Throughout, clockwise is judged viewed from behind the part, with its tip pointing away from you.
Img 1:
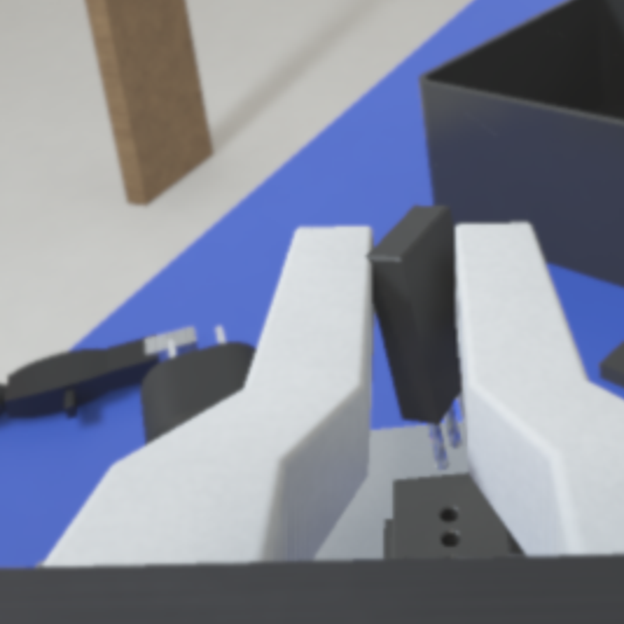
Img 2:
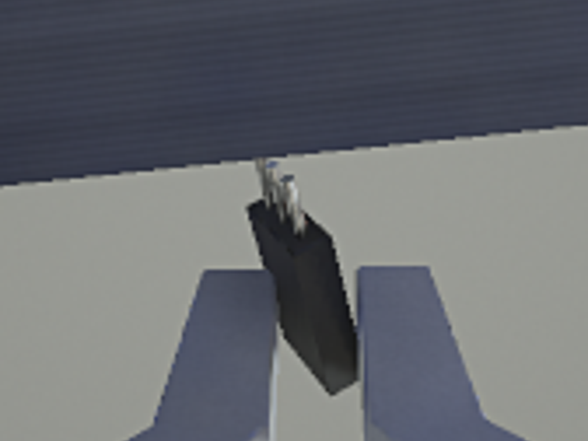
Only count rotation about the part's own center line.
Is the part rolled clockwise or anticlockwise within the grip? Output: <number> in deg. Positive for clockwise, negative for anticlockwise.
27
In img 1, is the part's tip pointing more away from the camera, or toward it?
Away
